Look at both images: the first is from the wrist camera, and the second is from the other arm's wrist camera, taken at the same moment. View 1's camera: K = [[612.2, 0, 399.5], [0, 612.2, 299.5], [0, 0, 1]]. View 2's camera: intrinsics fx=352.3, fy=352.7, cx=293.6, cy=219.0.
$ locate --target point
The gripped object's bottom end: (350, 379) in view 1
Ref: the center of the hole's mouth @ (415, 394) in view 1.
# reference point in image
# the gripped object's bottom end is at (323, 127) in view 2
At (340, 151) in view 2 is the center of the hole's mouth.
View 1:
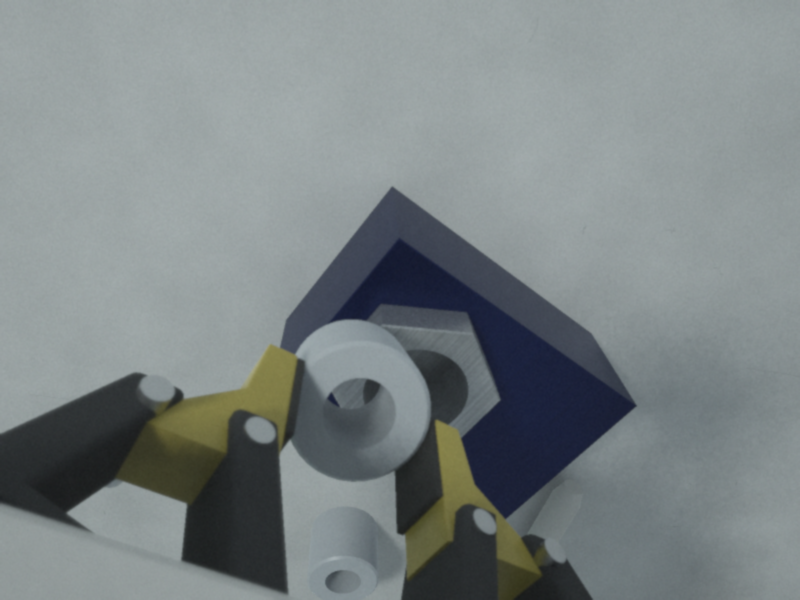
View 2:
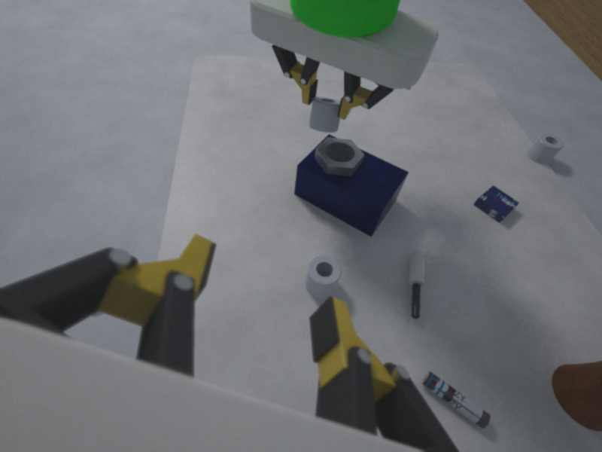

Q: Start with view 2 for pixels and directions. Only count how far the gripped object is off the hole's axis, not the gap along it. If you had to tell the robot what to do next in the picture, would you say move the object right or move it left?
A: I'd say move it right.

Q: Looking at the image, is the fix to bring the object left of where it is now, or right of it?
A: The fix is to bring it right.

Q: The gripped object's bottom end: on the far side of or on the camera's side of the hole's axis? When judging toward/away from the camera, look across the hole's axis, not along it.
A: Far side

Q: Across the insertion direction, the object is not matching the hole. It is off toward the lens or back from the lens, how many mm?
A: Back from the lens, 10.9 mm.

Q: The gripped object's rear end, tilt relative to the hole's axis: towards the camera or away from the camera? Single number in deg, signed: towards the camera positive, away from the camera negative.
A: -21

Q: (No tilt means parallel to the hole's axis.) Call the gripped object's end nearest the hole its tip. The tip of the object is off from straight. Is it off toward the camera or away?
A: toward
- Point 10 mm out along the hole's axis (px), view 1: (419, 419)
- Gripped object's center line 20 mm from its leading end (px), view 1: (357, 407)
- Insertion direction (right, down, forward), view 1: [-0.05, -0.48, 0.88]
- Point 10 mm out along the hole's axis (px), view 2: (342, 143)
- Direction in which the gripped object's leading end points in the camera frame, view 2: [-0.14, 0.85, 0.51]
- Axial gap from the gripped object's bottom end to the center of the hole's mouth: 14.5 mm
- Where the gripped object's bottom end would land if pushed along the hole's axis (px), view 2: (321, 140)
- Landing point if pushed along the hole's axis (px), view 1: (351, 344)

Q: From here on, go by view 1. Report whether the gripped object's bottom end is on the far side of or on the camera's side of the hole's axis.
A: Camera's side
